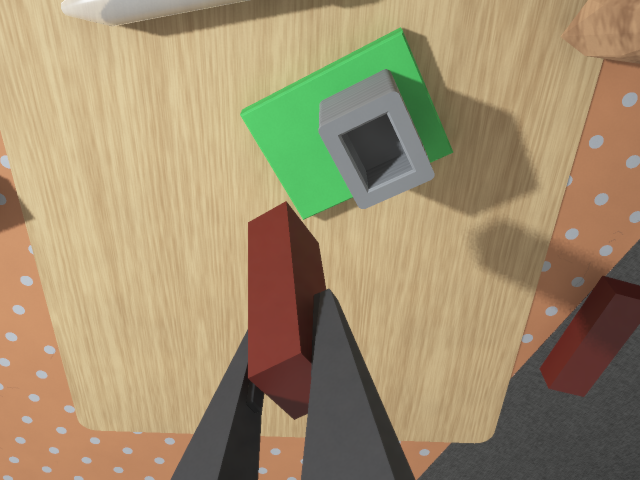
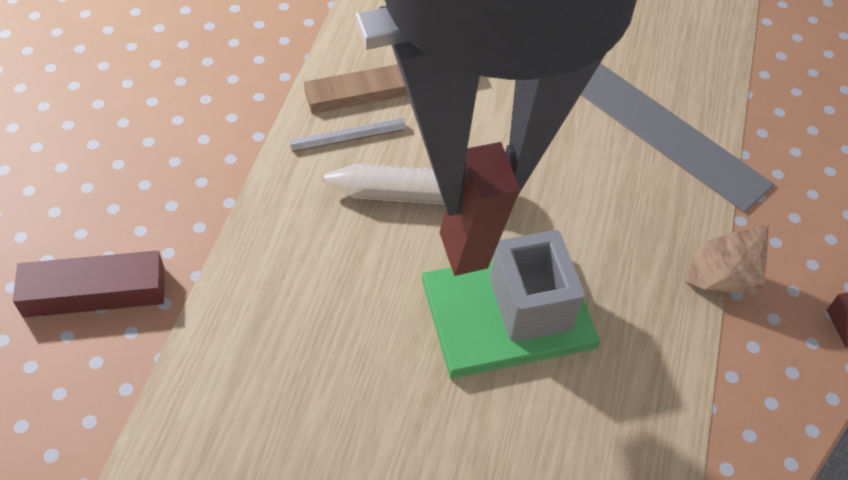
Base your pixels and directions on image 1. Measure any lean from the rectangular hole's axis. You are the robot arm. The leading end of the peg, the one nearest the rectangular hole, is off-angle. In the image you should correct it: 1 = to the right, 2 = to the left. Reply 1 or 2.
1

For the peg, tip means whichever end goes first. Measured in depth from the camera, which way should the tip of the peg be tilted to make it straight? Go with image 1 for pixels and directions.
Away from the camera

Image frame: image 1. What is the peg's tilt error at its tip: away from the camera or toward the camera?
The tip is off by 6° toward the camera.

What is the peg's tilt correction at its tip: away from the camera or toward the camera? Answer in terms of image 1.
The tip needs 6° away from the camera.

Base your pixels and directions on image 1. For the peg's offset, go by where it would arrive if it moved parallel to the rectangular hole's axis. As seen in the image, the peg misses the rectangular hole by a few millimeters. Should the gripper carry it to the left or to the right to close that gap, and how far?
To the right, 36.3 mm

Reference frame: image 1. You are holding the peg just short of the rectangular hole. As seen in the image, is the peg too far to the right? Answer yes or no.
No

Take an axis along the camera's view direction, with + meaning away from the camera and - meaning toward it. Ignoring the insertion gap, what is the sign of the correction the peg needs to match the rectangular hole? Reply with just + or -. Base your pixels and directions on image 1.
-

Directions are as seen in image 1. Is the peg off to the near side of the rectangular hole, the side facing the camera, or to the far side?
far

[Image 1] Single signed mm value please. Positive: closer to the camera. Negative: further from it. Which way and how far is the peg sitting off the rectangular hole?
-18.0

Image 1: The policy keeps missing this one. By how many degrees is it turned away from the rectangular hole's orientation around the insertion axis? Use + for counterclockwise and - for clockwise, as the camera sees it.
4°

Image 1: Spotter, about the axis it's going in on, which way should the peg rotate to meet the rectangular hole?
Clockwise
